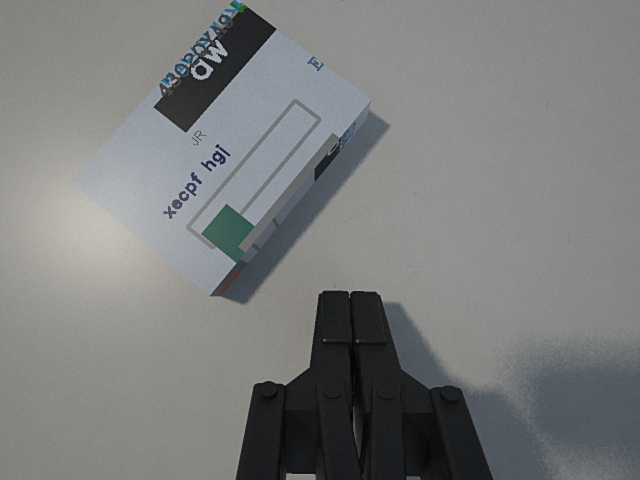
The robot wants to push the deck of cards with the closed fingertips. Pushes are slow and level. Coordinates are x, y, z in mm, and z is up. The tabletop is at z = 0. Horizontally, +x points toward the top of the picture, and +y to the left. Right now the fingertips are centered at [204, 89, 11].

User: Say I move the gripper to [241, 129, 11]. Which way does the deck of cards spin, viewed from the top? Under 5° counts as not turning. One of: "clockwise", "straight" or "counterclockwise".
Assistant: clockwise

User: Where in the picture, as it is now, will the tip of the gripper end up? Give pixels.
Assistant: [231, 211]
